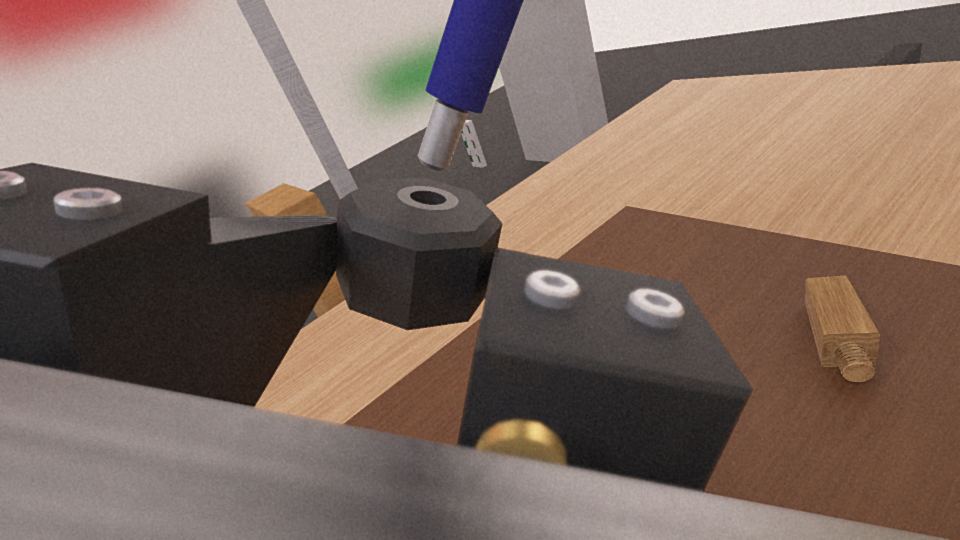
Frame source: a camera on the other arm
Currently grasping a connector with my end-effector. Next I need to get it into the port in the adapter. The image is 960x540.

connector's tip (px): [431, 165]
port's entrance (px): [428, 197]
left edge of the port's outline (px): [409, 195]
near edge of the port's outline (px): [427, 204]
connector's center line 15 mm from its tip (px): [462, 76]
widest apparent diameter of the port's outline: 37 px
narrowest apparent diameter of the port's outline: 14 px
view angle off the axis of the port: 68°
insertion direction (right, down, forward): [-0.16, 0.85, 0.49]
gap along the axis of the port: 5.0 mm
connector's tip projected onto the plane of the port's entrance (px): [428, 193]
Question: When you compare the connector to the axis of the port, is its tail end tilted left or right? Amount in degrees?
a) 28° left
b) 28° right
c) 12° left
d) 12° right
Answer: d
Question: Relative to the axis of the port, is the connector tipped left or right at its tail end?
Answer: right
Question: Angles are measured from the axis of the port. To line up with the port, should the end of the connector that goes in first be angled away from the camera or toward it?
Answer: away
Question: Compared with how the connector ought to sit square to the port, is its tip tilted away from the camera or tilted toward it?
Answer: Toward it
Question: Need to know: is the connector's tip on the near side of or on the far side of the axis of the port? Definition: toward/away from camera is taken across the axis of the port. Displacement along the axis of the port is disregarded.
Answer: far side
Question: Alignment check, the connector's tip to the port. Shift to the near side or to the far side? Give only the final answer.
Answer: near side
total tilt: 13°
